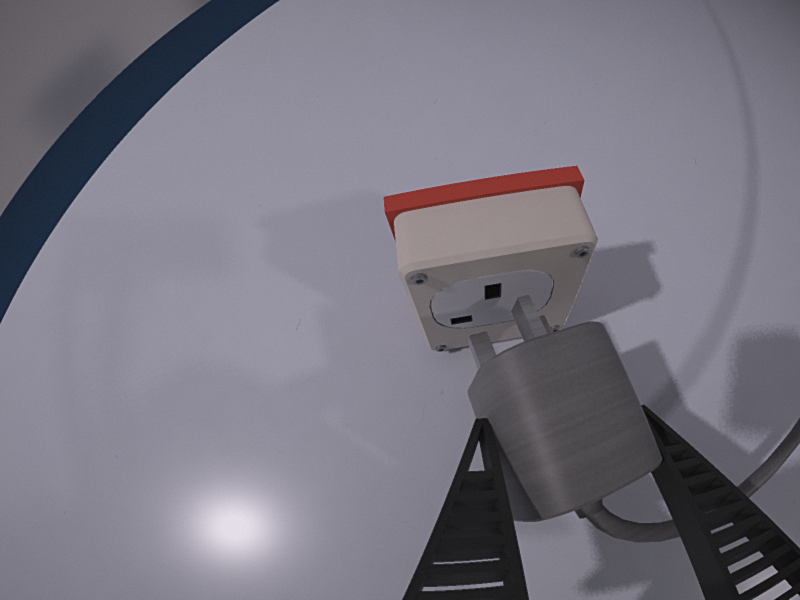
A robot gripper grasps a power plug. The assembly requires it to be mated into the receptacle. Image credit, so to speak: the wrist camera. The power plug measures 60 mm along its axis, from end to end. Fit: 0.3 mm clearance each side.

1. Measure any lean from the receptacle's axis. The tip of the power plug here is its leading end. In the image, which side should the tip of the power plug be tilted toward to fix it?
Right

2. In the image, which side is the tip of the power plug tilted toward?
Left

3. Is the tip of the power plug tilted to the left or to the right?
The tip is tilted to the left.

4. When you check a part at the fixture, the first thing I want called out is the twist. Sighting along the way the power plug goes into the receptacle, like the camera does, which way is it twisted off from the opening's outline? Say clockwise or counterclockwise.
clockwise

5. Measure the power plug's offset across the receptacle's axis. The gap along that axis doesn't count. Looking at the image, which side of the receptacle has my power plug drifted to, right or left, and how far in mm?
Right, 6 mm

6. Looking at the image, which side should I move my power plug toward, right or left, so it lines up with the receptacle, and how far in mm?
Left, 6 mm
